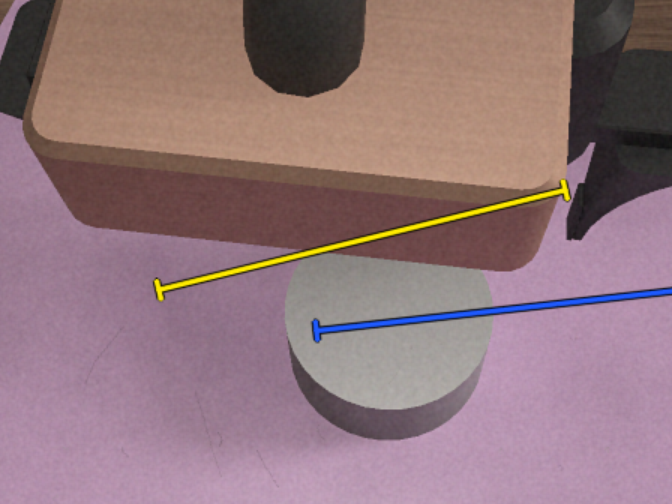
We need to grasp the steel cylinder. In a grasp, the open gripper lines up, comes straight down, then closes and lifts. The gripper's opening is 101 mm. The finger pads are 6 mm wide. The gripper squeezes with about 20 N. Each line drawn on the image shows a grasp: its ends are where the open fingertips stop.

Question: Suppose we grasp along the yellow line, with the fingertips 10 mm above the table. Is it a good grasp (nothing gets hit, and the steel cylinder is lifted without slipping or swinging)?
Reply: No.
